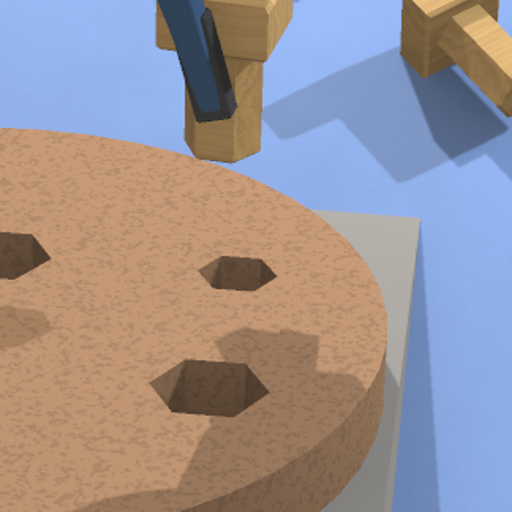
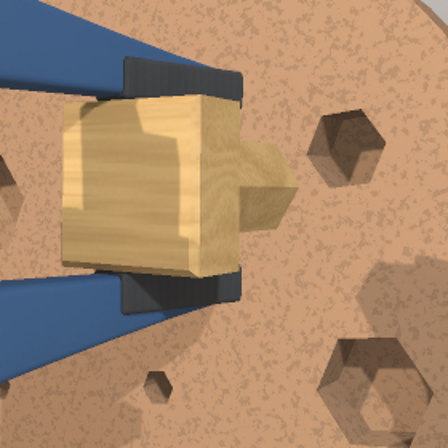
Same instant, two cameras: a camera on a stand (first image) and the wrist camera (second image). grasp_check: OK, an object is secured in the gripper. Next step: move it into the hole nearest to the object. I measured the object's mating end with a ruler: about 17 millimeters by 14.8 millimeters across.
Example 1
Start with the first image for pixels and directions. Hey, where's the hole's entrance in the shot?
(237, 273)
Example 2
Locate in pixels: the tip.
(222, 148)
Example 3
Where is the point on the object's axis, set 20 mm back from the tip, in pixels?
(224, 64)
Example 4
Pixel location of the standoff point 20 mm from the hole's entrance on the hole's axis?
(239, 194)
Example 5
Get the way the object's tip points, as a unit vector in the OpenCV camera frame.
[-0.06, 0.87, 0.50]
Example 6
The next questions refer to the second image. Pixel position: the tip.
(257, 186)
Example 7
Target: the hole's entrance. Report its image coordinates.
(345, 149)
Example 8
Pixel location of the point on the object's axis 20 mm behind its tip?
(196, 186)
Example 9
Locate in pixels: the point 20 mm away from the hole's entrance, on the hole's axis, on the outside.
(304, 144)
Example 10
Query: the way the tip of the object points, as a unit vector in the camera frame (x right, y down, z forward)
[0.54, 0.02, 0.84]
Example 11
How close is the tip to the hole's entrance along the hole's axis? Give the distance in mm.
34.7 mm
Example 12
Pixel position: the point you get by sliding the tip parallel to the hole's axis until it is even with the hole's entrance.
(334, 187)
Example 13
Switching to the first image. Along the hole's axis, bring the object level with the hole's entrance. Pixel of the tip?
(218, 288)
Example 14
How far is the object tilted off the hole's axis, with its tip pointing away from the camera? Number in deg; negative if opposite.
0
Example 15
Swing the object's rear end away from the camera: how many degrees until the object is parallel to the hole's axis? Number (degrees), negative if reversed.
0
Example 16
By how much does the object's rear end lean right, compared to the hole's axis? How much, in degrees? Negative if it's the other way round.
0
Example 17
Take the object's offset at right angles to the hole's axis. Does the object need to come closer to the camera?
No.
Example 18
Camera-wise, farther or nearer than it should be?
Nearer
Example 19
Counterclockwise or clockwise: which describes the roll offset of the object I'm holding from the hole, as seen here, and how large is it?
Clockwise, 7°.
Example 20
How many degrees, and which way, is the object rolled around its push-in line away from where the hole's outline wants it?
7° clockwise.
